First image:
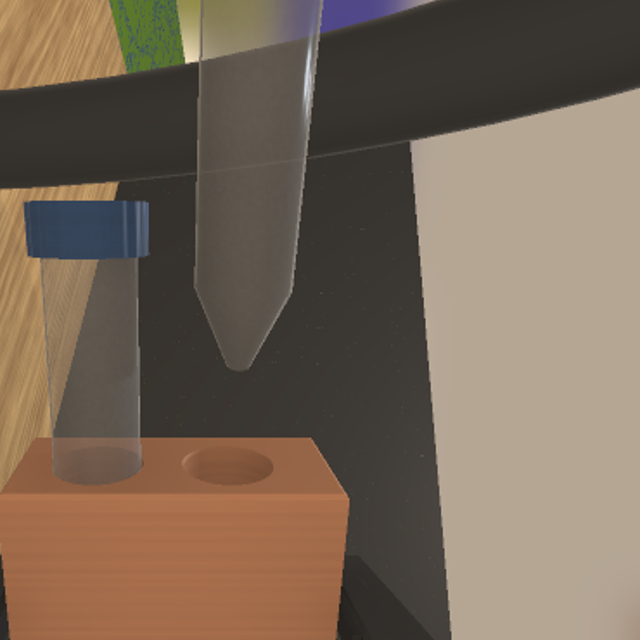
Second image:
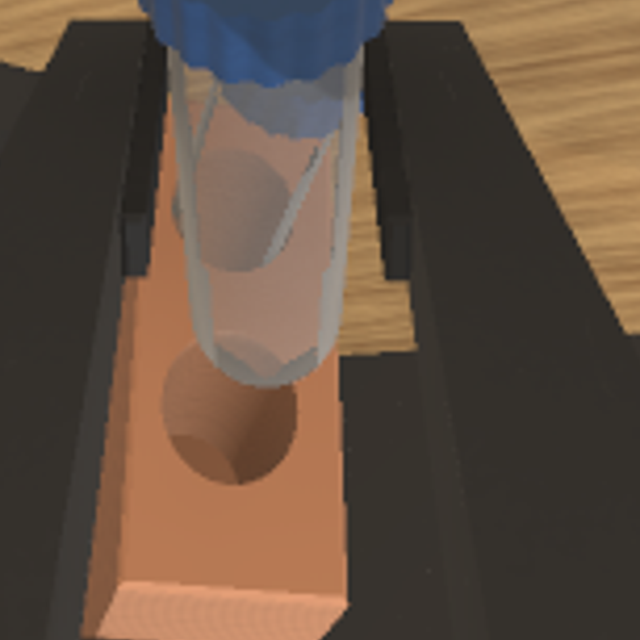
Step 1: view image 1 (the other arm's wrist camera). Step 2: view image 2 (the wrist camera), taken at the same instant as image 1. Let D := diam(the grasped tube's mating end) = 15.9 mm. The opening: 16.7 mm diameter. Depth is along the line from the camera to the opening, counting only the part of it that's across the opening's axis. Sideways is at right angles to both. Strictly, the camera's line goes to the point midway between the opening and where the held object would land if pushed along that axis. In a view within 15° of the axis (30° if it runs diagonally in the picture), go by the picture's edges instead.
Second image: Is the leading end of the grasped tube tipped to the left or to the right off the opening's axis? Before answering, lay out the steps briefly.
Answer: Leading end at (266, 358)
50 mm back along its center line: (265, 129)
If it were straight, that would be at (378, 134)
The difference has a component of 103.4 px to the left
At about 11.84 px/mm, that's 103.4 / 11.84 = 8.7 mm
Its tail end leans asin(8.7 / 50) = 10° that way, so its leading end points to the right
So: Right
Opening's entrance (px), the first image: (227, 464)
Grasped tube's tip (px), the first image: (238, 365)
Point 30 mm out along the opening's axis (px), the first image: (232, 301)
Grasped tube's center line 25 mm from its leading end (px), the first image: (247, 220)
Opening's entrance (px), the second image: (230, 404)
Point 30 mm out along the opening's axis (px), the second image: (280, 301)
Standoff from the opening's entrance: 18.5 mm
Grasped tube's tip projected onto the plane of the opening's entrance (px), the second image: (235, 418)
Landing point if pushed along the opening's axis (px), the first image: (234, 462)
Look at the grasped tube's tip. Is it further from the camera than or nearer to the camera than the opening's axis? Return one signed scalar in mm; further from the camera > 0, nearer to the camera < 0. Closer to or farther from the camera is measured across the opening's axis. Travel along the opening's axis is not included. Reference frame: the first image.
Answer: 0.8
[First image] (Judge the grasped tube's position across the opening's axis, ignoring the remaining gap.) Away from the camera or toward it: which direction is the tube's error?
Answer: Away from the camera.
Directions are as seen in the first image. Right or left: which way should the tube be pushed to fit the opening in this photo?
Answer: It should be pushed to the left.
